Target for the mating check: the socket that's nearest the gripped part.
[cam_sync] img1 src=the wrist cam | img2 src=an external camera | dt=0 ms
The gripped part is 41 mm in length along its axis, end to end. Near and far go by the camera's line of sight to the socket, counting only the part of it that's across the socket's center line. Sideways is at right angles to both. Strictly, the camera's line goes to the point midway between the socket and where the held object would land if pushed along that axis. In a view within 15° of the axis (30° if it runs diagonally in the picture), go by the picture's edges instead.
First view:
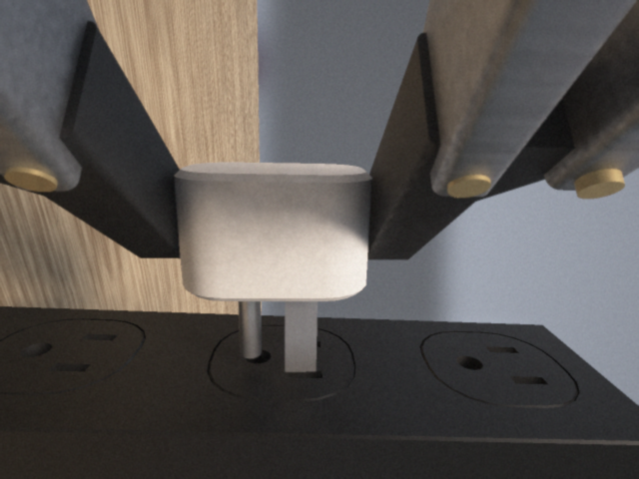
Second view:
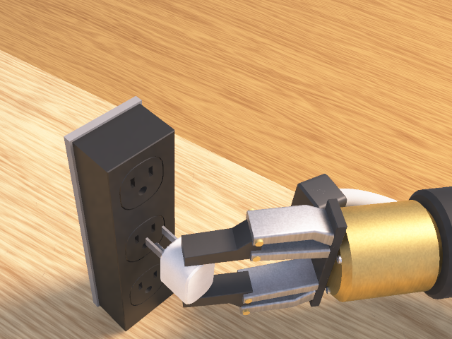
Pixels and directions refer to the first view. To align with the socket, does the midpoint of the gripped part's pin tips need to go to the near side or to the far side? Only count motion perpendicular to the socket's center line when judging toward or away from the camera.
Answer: Far side
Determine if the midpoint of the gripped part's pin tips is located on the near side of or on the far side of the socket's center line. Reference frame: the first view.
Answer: Near side
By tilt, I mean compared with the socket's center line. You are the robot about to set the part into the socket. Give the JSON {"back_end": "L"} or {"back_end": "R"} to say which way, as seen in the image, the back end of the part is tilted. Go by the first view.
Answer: {"back_end": "L"}
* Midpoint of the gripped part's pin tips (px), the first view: (277, 354)
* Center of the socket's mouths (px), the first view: (283, 357)
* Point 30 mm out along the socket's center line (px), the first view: (287, 233)
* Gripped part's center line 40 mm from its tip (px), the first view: (275, 172)
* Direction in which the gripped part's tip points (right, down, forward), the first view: [-0.02, 0.96, 0.27]
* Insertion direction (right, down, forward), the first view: [-0.05, 0.96, 0.27]
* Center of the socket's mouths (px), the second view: (145, 239)
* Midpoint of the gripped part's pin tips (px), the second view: (154, 239)
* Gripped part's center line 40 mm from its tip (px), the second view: (199, 281)
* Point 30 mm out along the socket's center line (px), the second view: (179, 269)
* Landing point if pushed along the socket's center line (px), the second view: (150, 236)
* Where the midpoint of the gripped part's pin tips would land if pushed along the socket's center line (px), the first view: (277, 367)
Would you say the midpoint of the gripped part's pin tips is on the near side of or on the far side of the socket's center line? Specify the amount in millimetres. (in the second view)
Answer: Far side, 3 mm
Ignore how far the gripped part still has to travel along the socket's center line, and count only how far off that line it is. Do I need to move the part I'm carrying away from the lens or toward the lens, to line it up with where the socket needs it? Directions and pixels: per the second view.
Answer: I need to move it toward the lens.
